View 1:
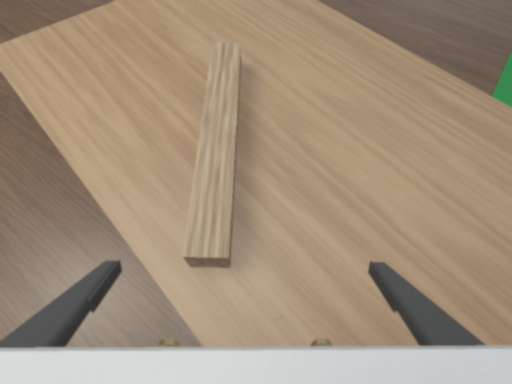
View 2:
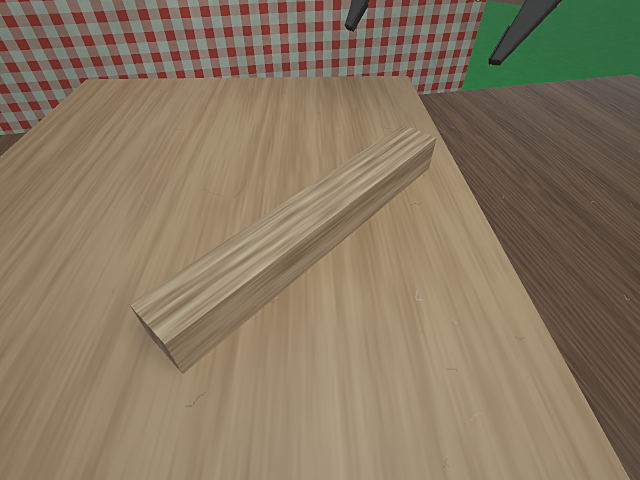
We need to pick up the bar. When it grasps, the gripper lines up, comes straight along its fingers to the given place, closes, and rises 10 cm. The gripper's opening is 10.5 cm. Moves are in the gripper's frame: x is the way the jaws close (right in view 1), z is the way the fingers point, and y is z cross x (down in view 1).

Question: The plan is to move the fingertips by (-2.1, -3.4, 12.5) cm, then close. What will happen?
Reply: It's held firmly, and lifts cleanly.

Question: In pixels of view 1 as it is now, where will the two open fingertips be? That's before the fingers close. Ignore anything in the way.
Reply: (156, 133) and (287, 135)

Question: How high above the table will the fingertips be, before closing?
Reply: 2.1 cm

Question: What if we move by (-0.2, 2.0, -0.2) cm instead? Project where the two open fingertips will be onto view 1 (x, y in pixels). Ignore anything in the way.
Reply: (123, 306) and (359, 306)

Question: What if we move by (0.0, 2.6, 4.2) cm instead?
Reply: (158, 258) and (332, 259)
